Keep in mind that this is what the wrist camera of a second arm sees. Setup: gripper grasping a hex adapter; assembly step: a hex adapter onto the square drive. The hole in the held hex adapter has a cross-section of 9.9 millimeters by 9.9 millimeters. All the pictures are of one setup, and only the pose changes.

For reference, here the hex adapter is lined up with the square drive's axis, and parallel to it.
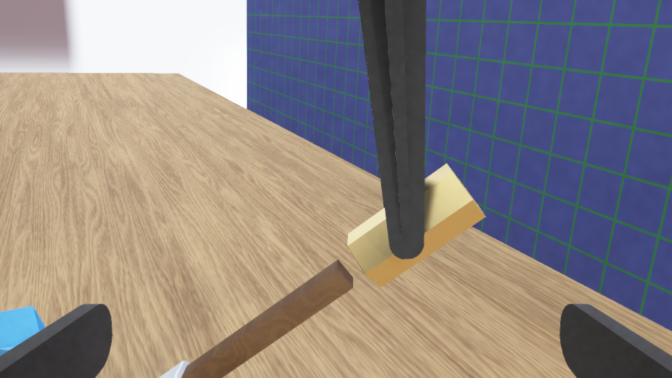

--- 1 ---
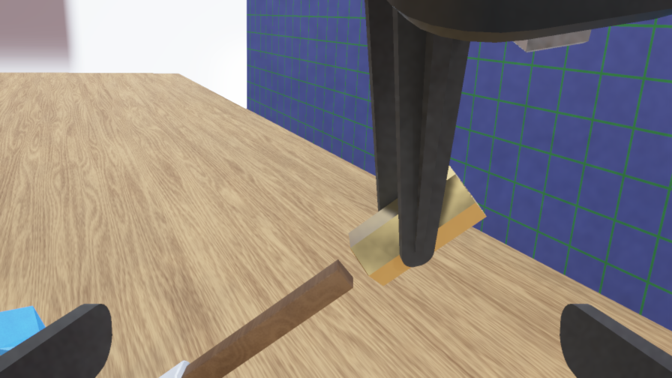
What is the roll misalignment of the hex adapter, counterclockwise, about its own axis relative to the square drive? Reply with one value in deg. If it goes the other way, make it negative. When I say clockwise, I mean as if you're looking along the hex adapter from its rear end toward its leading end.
7

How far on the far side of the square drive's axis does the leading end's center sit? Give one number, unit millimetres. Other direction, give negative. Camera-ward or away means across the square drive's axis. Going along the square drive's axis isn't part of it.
1.4

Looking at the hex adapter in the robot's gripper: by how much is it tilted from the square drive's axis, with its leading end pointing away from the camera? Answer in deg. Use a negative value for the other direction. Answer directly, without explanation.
0

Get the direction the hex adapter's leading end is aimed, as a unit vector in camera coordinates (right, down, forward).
[-0.79, 0.58, 0.20]

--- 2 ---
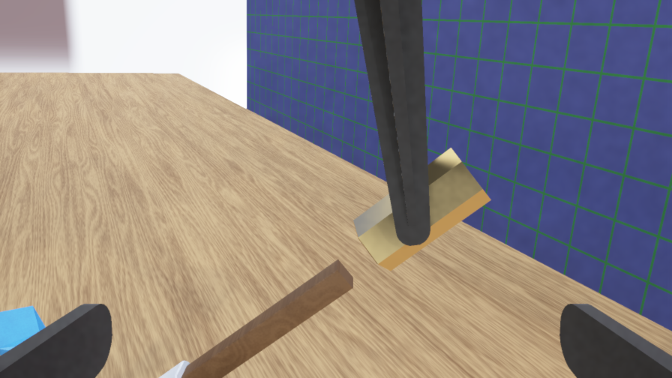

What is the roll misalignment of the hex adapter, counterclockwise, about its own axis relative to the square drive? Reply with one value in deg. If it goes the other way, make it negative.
15

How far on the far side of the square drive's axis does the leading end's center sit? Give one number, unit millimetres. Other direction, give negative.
3.4

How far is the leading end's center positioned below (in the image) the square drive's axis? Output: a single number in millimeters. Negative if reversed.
-2.8

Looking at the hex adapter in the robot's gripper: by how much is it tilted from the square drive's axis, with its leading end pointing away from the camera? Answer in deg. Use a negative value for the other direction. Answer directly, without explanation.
0

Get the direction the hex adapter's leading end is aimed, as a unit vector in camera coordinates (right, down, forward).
[-0.78, 0.59, 0.21]

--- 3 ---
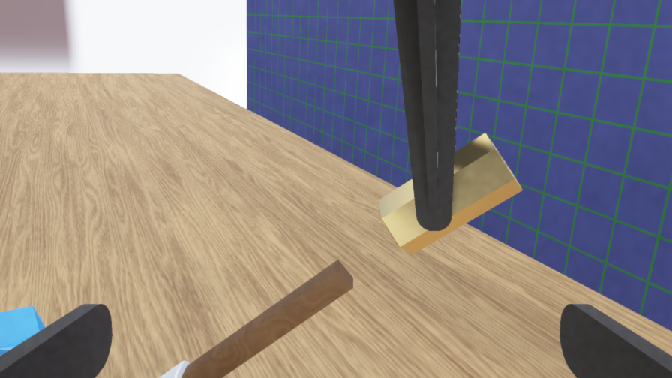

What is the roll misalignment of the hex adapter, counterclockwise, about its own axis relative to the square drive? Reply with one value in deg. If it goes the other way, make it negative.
14

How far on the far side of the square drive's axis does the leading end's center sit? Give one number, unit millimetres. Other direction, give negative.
1.7

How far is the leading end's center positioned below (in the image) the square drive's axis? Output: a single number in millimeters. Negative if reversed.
-3.4

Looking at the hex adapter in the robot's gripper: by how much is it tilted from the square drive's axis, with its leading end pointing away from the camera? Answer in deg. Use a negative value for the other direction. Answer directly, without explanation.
5

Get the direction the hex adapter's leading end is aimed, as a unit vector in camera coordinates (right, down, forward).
[-0.80, 0.52, 0.29]

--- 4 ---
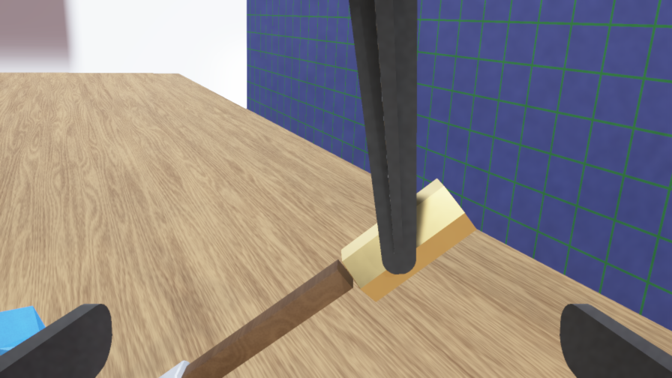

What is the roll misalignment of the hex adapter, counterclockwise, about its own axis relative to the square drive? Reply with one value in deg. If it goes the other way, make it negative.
0

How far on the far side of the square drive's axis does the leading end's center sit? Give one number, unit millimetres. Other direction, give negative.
1.0

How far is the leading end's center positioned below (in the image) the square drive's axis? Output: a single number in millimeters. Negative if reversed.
3.3

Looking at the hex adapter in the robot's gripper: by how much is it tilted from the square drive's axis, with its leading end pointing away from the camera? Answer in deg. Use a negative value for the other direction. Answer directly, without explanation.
-4

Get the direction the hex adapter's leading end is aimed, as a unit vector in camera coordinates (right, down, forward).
[-0.79, 0.60, 0.13]

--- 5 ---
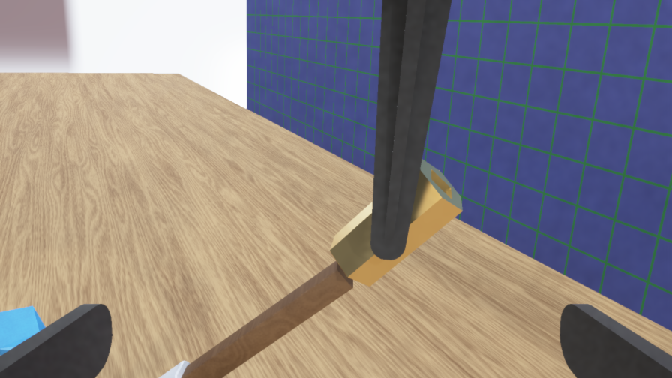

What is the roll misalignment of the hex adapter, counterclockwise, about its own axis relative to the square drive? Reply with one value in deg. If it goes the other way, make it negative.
0

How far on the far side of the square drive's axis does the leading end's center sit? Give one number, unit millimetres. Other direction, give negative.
1.2

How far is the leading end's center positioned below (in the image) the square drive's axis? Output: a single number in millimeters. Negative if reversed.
-2.5

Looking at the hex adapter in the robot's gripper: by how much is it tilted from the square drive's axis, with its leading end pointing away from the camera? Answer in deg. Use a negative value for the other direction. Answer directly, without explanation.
12

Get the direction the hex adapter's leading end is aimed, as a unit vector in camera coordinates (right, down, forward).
[-0.67, 0.63, 0.39]

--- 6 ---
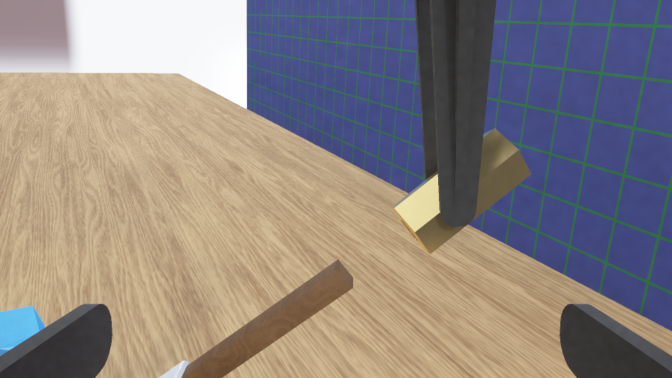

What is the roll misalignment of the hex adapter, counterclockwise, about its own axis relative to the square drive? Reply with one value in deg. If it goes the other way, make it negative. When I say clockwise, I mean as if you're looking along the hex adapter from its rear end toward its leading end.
-13

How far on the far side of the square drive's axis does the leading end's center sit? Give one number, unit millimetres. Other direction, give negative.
-1.9

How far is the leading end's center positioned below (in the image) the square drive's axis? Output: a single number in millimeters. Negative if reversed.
0.5

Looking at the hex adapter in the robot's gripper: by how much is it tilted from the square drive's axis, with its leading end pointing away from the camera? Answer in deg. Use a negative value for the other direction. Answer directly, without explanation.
-12

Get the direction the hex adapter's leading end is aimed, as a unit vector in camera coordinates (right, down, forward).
[-0.78, 0.62, 0.00]

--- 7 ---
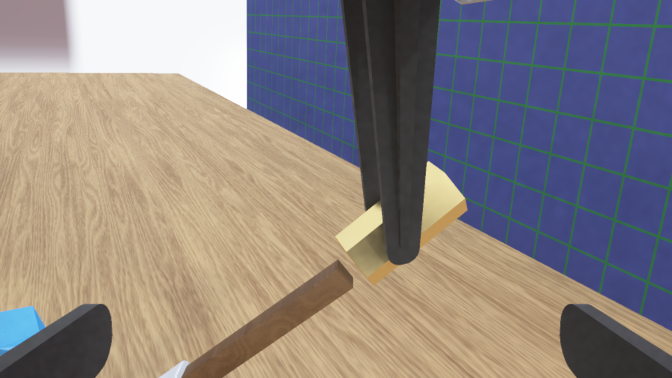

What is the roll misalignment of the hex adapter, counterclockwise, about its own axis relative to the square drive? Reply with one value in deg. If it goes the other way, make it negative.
19

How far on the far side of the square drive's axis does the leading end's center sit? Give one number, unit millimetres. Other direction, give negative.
0.6

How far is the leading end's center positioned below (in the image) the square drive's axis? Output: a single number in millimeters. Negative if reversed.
-1.7

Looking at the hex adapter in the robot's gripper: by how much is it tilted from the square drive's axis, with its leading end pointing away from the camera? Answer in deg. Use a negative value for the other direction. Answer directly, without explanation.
-13

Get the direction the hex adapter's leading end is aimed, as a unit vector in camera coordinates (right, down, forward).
[-0.78, 0.63, -0.02]
